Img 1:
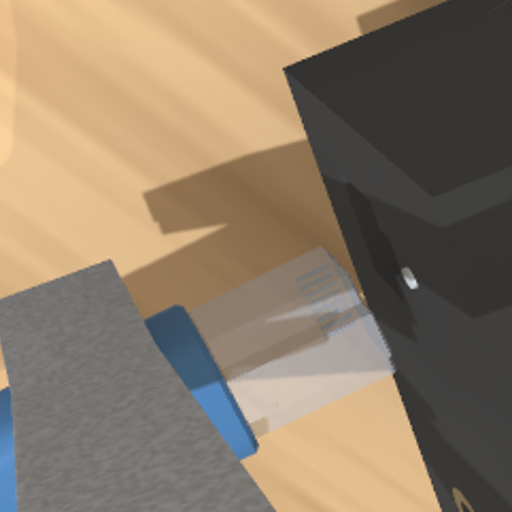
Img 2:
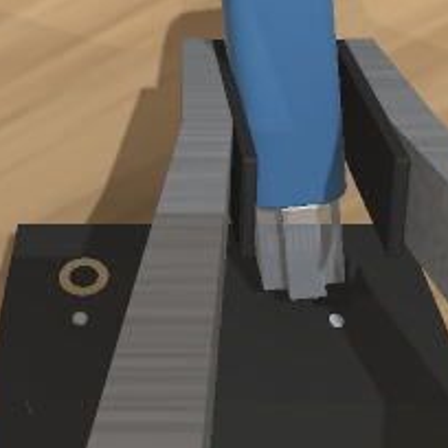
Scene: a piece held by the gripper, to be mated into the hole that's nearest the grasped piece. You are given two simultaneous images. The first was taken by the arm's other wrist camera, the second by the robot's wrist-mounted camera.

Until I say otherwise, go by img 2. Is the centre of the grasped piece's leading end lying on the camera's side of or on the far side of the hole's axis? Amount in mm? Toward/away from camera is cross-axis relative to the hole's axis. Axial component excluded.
4.4 mm to the camera's side

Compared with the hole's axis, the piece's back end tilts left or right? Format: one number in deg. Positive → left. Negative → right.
5

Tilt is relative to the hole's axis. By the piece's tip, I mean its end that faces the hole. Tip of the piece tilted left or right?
Right

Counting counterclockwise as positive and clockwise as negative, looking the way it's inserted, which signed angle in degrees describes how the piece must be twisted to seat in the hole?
-3°

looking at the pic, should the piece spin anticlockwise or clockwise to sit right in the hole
clockwise

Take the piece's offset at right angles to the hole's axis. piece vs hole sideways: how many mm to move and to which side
3.6 mm, right

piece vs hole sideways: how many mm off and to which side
3.6 mm, left
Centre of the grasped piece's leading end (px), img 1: [359, 306]
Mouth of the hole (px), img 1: [372, 237]
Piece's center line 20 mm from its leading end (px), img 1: [174, 396]
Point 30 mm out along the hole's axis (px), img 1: [90, 347]
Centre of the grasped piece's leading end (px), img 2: [299, 270]
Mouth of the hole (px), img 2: [324, 277]
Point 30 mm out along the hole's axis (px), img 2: [329, 99]
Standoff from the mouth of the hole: 4.2 mm
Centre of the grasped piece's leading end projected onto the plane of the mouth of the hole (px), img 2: [299, 295]
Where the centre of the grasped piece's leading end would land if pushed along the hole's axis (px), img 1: [401, 290]
